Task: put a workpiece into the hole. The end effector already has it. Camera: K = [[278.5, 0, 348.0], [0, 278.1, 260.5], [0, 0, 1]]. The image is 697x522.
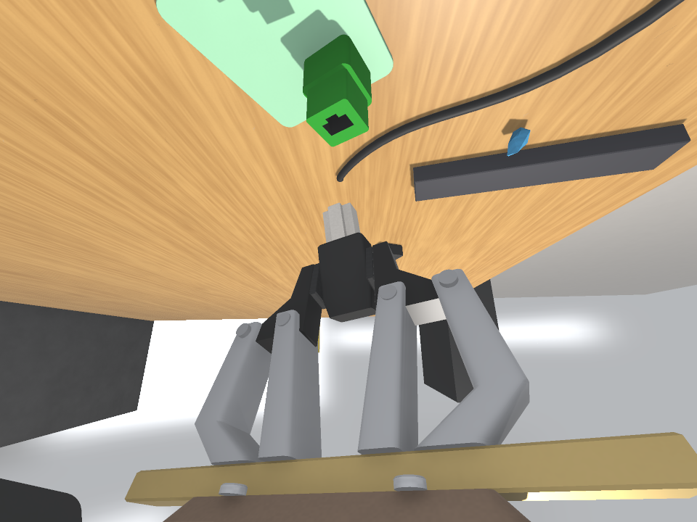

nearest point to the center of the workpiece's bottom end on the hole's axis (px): [338, 210]
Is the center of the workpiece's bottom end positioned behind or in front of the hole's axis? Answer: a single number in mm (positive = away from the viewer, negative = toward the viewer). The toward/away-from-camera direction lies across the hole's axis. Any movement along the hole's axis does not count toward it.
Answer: 0.6
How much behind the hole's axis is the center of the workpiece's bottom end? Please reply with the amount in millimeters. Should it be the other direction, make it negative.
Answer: 0.6
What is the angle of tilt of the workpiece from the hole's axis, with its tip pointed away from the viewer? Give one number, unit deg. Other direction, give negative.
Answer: 7
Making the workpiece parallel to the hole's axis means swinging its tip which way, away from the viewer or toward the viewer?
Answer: toward
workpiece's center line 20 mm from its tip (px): [346, 257]
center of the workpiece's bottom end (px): [339, 211]
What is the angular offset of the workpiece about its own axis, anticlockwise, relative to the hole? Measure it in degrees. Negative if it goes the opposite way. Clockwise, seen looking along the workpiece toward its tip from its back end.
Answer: -9
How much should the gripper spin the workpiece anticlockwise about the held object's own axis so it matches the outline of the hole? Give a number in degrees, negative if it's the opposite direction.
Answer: 9
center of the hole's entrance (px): [338, 125]
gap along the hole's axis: 41.2 mm
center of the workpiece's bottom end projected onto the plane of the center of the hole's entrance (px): [339, 126]
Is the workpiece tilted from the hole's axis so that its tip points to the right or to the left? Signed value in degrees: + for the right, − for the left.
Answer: -7
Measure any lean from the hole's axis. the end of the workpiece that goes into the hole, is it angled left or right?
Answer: left
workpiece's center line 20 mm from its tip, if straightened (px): [339, 260]
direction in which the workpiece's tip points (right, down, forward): [-0.14, -0.90, 0.41]
